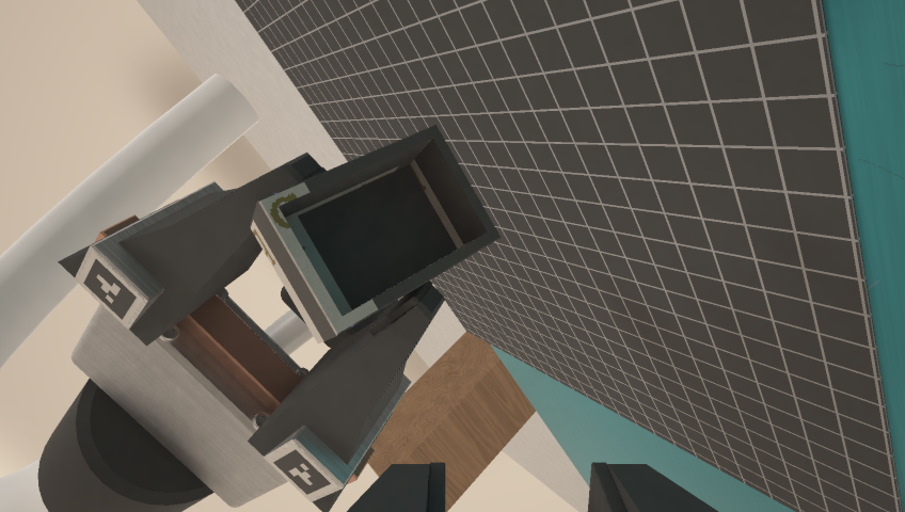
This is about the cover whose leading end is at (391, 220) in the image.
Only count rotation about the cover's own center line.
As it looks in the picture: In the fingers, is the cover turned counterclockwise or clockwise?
clockwise
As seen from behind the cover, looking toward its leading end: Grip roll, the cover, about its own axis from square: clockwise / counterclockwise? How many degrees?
counterclockwise, 14°
